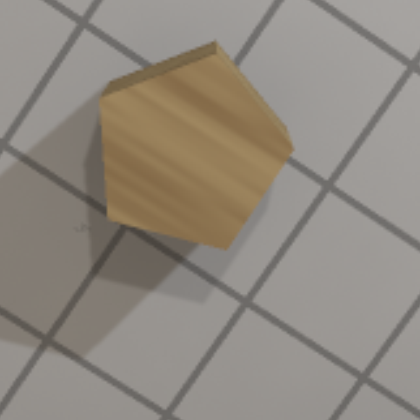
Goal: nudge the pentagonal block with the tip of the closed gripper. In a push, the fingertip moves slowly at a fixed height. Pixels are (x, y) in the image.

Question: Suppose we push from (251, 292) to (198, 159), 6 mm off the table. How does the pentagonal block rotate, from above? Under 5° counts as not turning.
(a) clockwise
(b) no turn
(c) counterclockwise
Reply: b
